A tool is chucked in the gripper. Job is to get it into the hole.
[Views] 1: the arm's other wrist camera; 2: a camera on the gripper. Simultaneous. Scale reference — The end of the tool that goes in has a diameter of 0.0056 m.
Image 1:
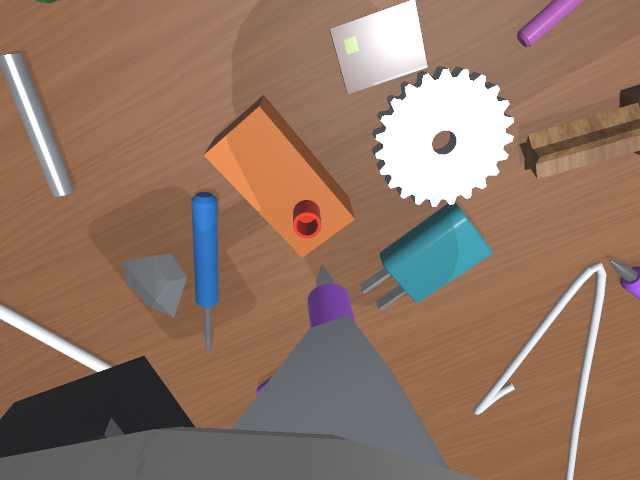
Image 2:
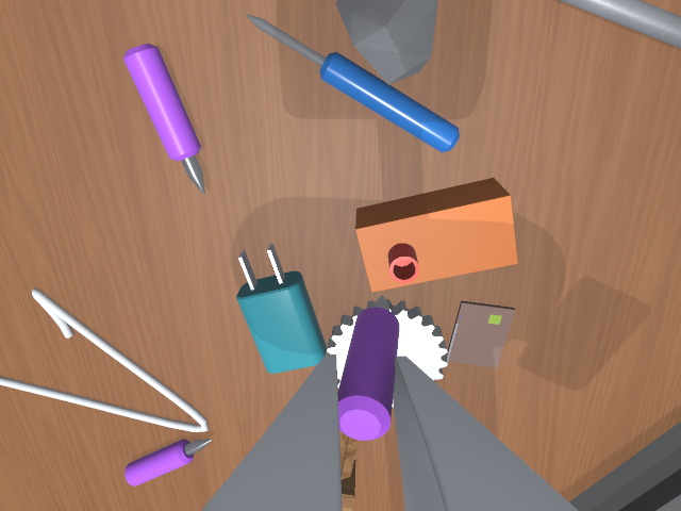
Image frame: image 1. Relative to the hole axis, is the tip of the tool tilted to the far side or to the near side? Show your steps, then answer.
Tip at (321, 265)
20 mm back along its center line: (329, 305)
If it were straight, that would be at (325, 300)
The difference has a component of 5.9 px to the far side
At about 2.77 px/mm, that's 5.9 / 2.77 = 2.1 mm
Its rear end leans asin(2.1 / 20) = 6° that way, so its tip points to the near side
Final answer: near side

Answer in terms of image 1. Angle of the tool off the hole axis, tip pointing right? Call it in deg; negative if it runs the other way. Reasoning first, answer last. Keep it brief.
Tip at (321, 265)
20 mm back along its center line: (329, 305)
If it were straight, that would be at (325, 300)
The difference has a component of 3.6 px right
At about 3.37 px/mm, that's 3.6 / 3.37 = 1.1 mm
Its rear end leans asin(1.1 / 20) = 3° that way, so its tip points left
Final answer: -3

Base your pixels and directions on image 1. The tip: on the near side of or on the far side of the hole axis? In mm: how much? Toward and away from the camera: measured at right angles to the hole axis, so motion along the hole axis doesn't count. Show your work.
Image 1: tip at (321, 265), hole at (307, 225)
Image 2: tip at (382, 296), hole at (404, 269)
Let g be the gap along the axis, d the offset away from image 1's camera, and s the offset to the right in image 1
s ≈ 4.0 mm
In image 1 it looks 13.7 mm out along the axis: 0.43 g + 0.9 d - 0.03 s = 13.7
In image 2 it looks 7.2 mm out along the axis: 0.45 g - 0.49 d + 0.75 s = 7.2
Solving: g = 17.1 mm, d = 7.2 mm
Final answer: 7.2 mm to the far side

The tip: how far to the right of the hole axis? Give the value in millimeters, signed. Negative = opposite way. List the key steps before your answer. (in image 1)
Tip at (321, 265), hole at (307, 225)
Gap along the axis ≈ 17.0 mm
Pushed straight in, it lands at (319, 242)
Its miss has a component of 11.0 px right
Scale that way ≈ 2.73 px/mm
Offset = 11.0 / 2.73 = 4.0 mm
Final answer: +4.0
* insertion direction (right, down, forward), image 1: [-0.04, -0.47, 0.88]
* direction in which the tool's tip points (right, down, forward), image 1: [-0.10, -0.55, 0.83]
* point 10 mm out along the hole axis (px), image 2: (406, 283)
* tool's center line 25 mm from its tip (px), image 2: (374, 341)
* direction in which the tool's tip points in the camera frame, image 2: [0.17, -0.43, 0.89]
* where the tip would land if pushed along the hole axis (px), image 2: (380, 272)

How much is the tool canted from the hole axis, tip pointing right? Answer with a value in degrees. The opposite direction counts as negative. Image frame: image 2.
+7

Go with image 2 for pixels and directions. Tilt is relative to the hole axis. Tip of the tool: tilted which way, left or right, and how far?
7° to the right
